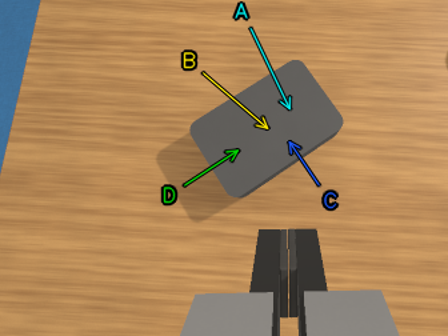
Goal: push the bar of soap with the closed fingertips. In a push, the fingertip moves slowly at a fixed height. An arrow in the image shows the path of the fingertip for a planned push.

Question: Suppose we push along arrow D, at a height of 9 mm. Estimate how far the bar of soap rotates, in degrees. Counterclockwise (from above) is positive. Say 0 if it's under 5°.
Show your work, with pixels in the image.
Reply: The push goes from (184, 185) to (237, 150).
In the image, it goes mostly right.
The center of mass is at (267, 129).
The push's line passes through the center of mass.
Pushing right, through the center of mass, slides it with almost no turn.
Answer: 0
